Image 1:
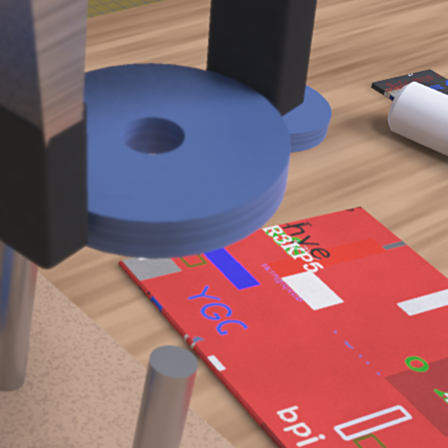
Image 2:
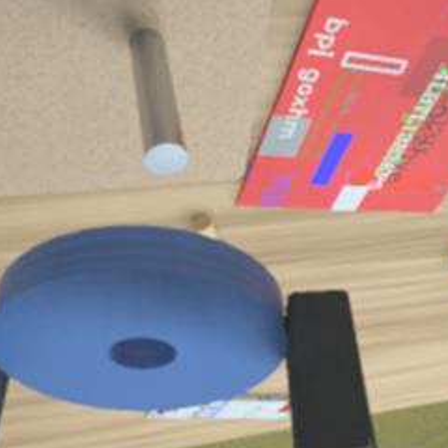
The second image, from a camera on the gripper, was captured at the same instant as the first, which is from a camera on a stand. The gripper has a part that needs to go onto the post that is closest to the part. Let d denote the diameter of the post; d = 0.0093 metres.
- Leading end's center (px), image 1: (151, 172)
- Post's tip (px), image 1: (173, 361)
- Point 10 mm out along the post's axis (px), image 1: (182, 320)
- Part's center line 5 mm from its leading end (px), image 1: (152, 147)
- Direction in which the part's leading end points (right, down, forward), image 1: [0.01, 0.78, 0.63]
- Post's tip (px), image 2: (166, 159)
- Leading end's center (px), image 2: (145, 311)
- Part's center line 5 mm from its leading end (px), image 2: (143, 339)
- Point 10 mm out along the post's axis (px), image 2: (172, 194)
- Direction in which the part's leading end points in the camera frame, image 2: [-0.06, -0.77, 0.63]
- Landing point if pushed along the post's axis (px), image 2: (126, 139)
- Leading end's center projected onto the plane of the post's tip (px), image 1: (119, 356)

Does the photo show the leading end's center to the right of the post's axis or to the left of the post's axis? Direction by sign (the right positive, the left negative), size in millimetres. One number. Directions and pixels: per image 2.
-7.5

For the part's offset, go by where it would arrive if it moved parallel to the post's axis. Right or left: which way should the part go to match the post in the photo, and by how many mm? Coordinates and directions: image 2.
Right, 7.5 mm

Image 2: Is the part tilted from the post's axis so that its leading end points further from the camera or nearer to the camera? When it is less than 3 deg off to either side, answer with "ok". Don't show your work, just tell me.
ok

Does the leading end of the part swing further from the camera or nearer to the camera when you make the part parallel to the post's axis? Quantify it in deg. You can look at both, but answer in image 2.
1 deg nearer

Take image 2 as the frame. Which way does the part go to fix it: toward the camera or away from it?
Away from the camera, 7.0 mm.

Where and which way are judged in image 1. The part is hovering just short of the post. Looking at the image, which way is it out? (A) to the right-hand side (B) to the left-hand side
B
